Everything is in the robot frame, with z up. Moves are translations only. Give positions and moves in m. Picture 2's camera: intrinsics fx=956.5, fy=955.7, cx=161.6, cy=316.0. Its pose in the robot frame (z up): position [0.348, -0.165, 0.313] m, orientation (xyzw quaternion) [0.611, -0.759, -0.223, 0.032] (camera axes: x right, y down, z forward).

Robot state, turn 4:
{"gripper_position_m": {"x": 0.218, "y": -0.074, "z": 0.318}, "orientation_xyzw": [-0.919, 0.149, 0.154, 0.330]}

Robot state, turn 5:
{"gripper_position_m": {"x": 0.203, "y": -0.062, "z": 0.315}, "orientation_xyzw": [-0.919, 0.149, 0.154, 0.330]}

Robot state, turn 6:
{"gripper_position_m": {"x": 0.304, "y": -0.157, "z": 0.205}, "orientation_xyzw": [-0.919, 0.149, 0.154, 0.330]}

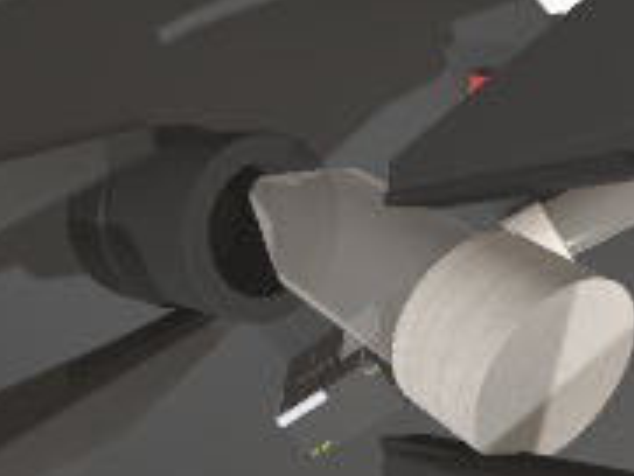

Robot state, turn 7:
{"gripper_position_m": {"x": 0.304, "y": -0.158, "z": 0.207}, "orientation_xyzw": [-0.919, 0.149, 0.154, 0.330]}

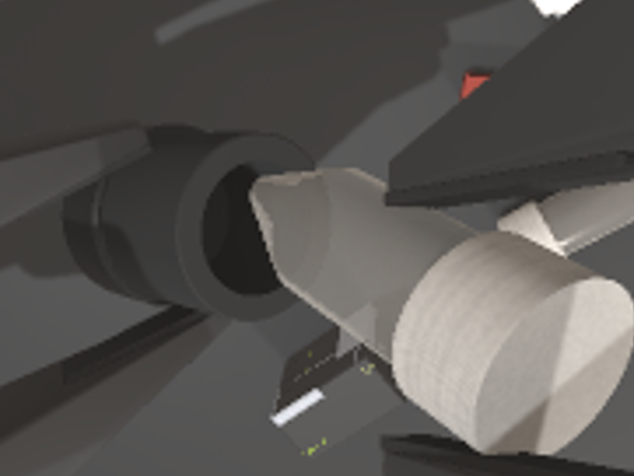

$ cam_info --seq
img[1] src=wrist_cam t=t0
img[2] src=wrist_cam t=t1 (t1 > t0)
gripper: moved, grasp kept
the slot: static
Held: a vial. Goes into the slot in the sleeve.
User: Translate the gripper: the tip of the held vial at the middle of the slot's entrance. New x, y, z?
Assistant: {"x": 0.296, "y": -0.154, "z": 0.198}
